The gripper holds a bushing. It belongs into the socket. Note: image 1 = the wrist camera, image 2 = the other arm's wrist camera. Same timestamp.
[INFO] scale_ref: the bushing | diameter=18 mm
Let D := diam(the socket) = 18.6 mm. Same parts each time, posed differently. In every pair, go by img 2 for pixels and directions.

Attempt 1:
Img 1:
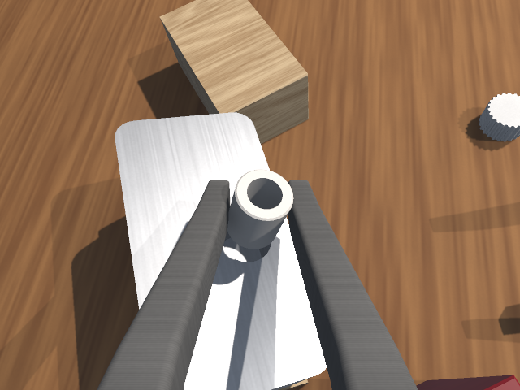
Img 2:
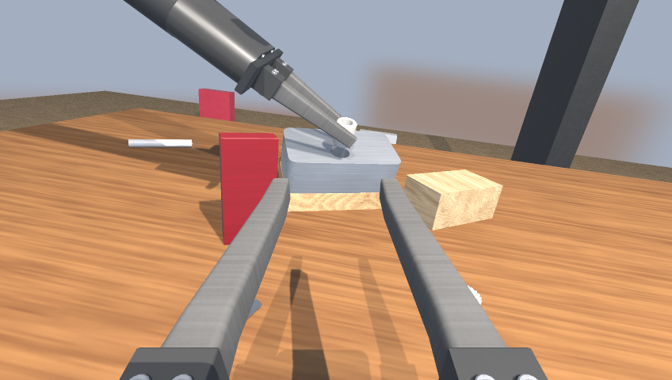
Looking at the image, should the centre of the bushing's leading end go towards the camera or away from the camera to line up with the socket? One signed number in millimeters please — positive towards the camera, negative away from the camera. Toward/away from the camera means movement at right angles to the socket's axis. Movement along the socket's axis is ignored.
0.0
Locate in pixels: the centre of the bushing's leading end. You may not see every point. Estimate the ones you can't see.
[342, 142]

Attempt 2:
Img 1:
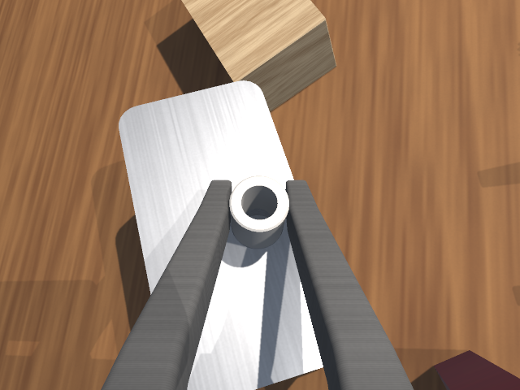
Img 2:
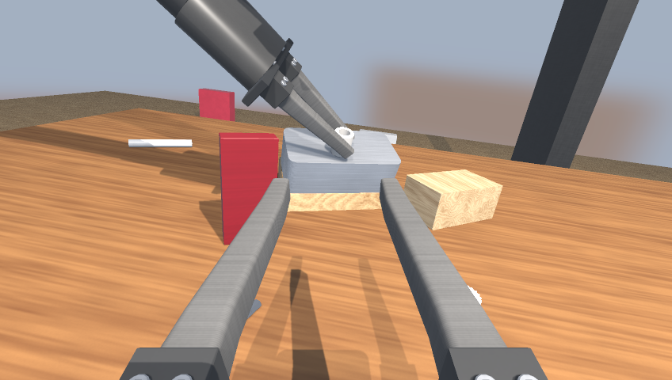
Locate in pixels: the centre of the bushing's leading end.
[340, 151]
